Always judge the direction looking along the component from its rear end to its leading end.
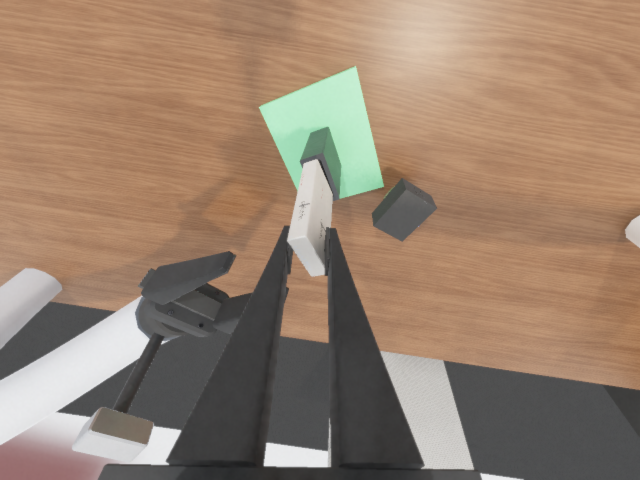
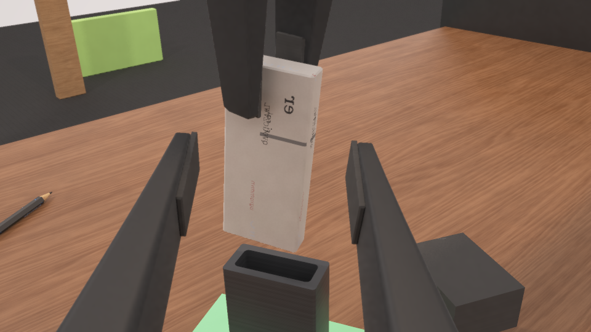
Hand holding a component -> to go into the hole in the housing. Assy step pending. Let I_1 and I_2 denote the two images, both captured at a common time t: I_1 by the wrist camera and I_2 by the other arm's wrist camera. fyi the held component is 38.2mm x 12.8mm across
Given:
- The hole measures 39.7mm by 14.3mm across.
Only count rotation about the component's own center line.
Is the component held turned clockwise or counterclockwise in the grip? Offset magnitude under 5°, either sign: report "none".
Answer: Counterclockwise
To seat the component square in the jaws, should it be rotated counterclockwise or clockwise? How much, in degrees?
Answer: Clockwise, 25°
